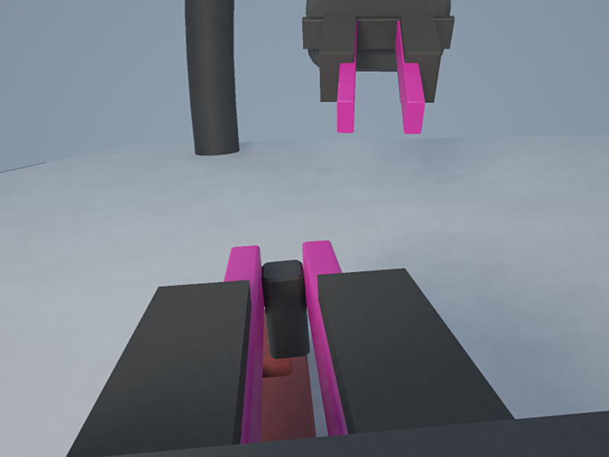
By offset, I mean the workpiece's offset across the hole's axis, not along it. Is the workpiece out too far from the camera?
No
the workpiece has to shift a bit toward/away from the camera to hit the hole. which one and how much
away, 15 mm
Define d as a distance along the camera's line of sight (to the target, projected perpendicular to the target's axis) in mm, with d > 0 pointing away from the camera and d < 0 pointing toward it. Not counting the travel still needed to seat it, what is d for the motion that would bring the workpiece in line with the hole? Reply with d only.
15
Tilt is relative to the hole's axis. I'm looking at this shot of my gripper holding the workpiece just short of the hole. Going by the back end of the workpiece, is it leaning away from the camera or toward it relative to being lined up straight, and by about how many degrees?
Toward the camera, 5.3°
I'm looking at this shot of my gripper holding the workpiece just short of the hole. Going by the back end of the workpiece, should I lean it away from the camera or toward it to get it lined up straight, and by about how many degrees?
Away from the camera, 5.3°
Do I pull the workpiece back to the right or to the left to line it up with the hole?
left
